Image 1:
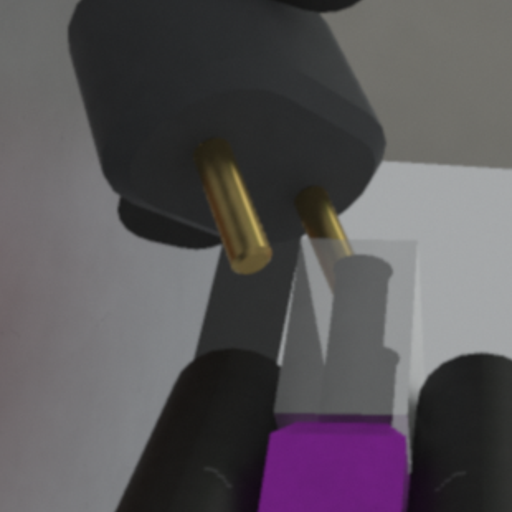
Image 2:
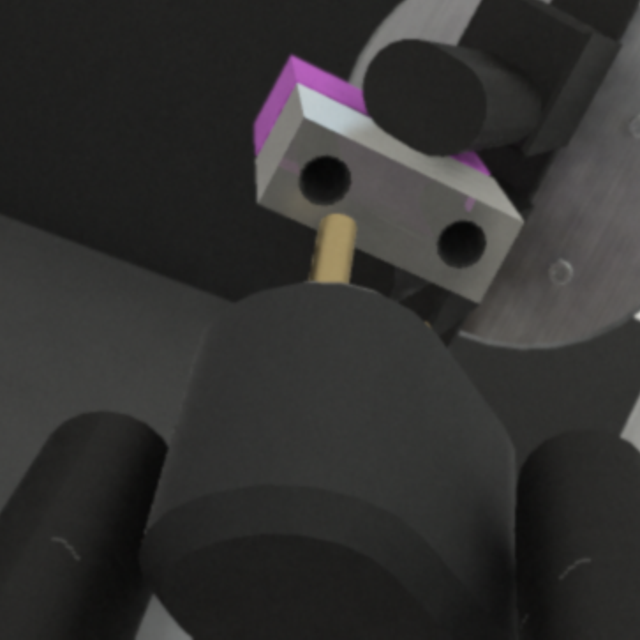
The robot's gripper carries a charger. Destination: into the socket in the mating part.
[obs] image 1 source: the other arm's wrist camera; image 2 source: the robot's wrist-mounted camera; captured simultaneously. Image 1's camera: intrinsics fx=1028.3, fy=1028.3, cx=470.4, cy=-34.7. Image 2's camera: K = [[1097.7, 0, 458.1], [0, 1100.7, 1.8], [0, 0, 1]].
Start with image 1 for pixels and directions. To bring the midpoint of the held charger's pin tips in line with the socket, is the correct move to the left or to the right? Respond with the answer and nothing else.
Right

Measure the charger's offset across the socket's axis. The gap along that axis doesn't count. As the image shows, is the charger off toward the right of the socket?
No

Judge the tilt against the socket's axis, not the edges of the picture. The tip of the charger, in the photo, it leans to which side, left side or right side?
right

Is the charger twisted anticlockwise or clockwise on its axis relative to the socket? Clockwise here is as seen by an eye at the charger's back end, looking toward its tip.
Clockwise

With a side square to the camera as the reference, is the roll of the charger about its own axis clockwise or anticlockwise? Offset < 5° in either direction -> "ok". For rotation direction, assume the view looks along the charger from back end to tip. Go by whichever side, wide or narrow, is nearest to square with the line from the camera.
Clockwise

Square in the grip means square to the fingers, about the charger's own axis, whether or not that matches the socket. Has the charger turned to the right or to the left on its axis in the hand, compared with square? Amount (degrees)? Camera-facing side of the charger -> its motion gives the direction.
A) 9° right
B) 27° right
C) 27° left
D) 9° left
B
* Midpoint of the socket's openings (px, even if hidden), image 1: [368, 316]
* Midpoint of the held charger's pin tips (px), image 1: [307, 283]
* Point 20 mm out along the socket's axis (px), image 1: [382, 167]
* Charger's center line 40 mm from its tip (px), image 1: [209, 43]
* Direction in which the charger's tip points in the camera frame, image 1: [0.44, 0.62, -0.65]
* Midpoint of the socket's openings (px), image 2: [394, 213]
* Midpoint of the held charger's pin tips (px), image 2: [377, 277]
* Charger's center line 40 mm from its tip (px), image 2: [335, 619]
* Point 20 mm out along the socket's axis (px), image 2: [420, 279]
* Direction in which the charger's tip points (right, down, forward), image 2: [0.03, -0.54, 0.84]
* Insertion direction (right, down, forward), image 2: [-0.19, -0.16, 0.97]
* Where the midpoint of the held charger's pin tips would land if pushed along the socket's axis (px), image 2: [374, 266]
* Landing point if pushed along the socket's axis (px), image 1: [303, 310]

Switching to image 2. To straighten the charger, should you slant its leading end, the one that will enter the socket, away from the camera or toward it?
away
